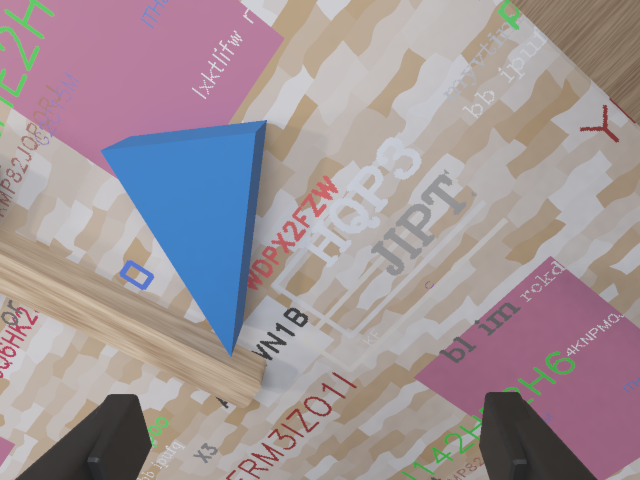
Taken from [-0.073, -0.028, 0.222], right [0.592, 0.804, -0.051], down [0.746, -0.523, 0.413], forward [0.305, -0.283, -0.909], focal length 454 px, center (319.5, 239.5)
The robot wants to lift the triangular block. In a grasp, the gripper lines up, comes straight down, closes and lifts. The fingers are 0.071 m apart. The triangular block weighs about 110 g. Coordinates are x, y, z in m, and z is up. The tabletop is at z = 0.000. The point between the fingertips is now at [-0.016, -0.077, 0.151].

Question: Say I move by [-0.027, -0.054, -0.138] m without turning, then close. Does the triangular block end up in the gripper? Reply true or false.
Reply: true

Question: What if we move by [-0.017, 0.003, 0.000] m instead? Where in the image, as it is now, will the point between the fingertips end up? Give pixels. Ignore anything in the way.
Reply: [272, 362]
